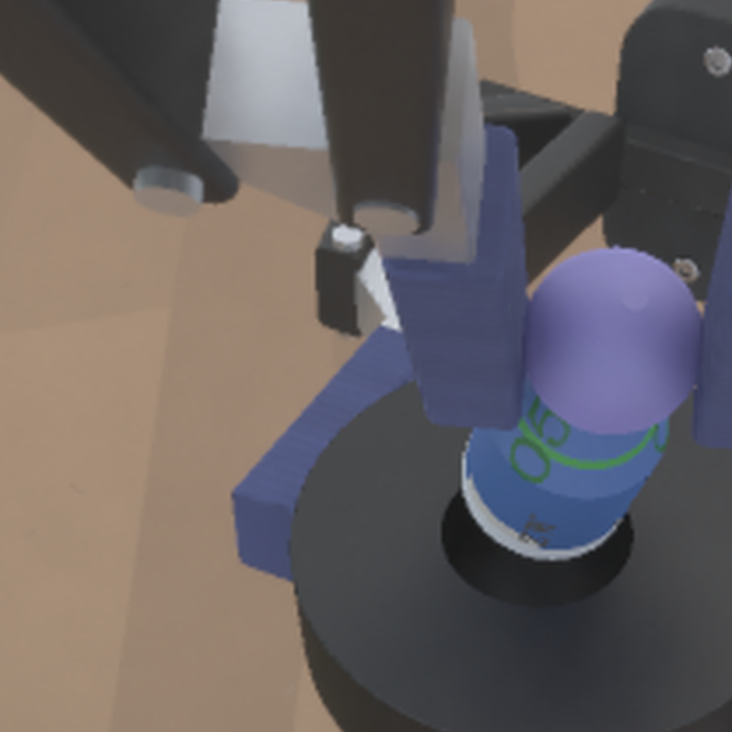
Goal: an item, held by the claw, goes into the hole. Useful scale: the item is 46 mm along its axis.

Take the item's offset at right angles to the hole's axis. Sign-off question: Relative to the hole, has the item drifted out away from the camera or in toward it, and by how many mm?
Out away from the camera, 4.7 mm
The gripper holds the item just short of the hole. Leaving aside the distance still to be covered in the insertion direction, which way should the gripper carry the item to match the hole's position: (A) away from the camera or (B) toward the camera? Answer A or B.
B
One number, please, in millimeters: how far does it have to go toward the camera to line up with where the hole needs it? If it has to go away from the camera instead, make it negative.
+4.7 mm
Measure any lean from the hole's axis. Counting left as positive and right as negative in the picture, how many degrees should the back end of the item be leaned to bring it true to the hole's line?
10°
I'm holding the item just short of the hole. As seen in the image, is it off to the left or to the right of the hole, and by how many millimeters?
To the right, 0.7 mm
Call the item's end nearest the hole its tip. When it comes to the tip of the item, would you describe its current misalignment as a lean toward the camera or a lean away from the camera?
Away
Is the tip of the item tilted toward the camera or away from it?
away
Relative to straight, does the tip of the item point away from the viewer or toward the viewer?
away
